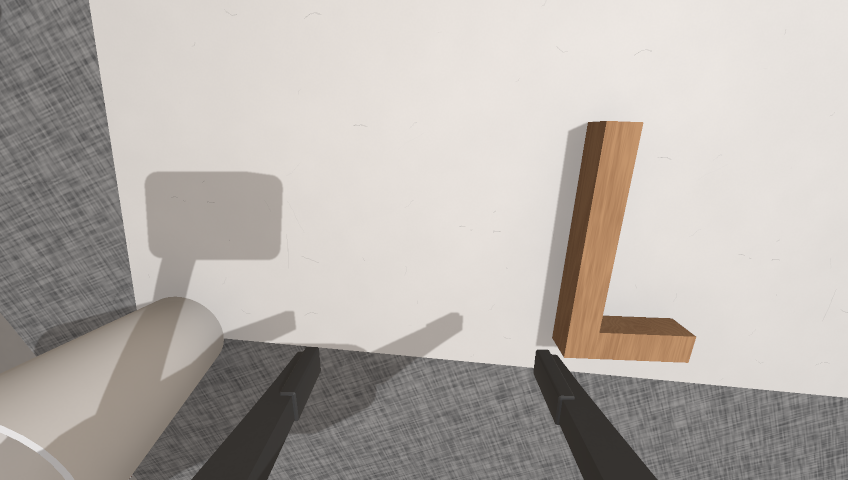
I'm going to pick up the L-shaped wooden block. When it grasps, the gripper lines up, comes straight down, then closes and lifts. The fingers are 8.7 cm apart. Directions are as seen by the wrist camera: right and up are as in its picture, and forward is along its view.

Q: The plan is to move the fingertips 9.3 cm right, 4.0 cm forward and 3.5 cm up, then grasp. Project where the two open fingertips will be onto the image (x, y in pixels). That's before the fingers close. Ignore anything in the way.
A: [521, 265] and [689, 266]

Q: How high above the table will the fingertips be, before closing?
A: 1.0 cm

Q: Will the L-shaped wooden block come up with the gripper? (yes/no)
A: yes
